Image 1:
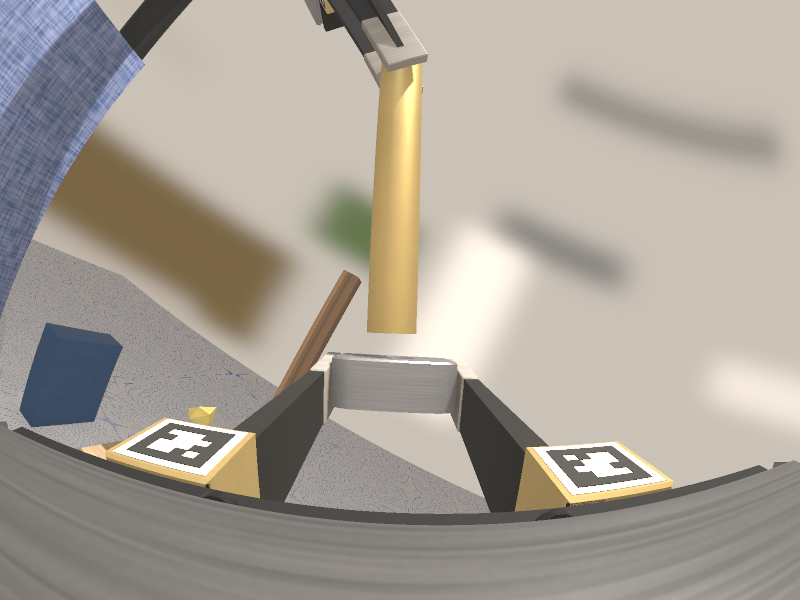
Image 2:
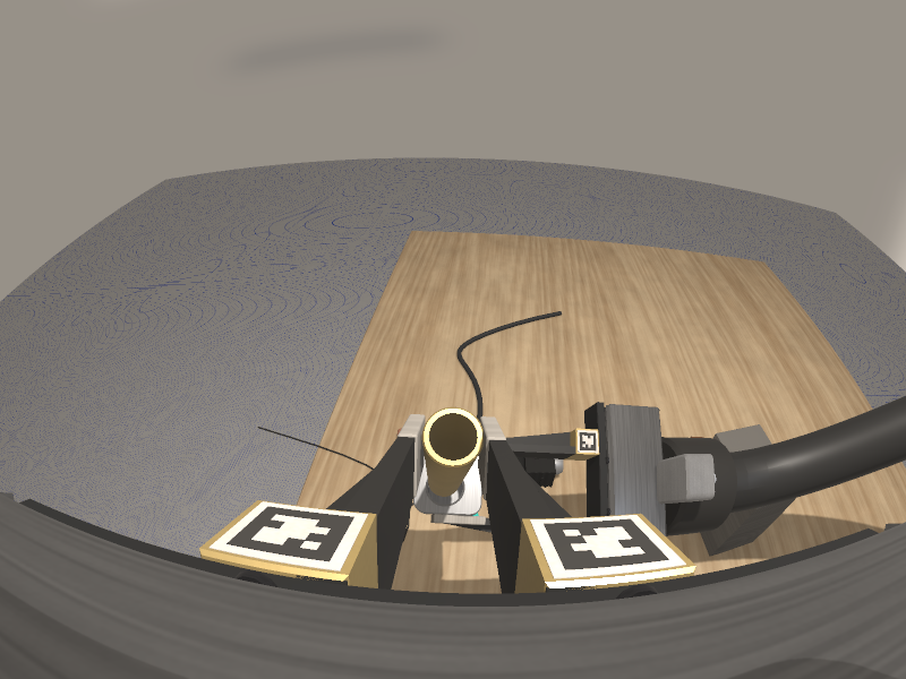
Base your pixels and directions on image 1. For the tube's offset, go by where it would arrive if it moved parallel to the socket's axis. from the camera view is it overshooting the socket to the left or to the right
to the right
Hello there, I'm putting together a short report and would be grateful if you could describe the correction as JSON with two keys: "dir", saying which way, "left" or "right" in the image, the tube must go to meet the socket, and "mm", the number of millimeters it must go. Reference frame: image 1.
{"dir": "left", "mm": 2.5}
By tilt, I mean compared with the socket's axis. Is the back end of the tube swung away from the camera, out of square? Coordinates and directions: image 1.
No
